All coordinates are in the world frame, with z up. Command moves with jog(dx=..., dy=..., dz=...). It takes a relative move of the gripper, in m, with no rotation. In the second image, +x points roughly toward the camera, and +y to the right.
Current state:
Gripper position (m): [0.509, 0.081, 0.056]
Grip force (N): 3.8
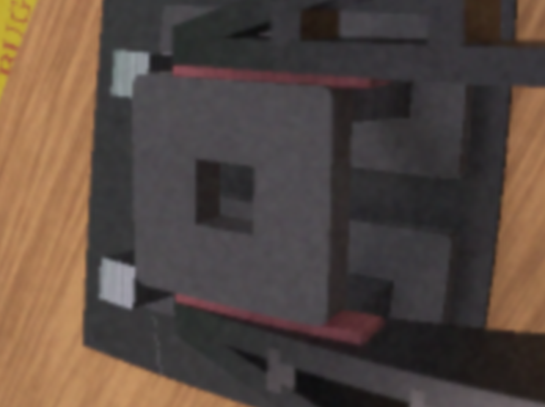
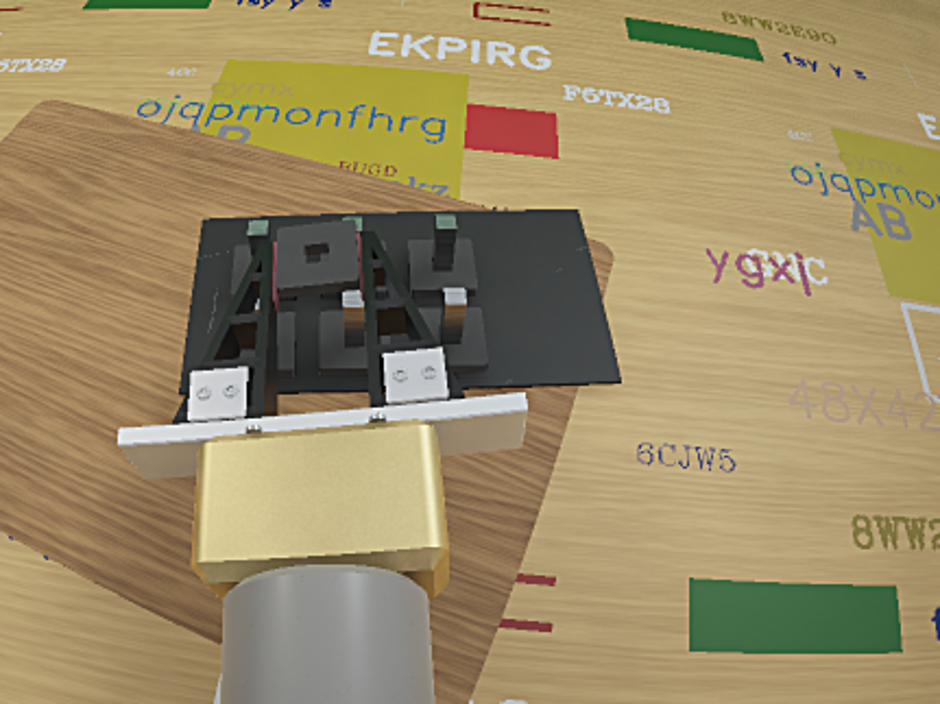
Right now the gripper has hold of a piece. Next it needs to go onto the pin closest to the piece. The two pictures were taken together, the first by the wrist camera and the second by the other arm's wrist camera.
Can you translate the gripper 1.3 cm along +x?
jog(dx=0.013, dy=0.000, dz=0.000)

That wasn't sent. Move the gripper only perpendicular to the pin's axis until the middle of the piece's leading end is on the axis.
jog(dx=-0.001, dy=0.011, dz=0.000)
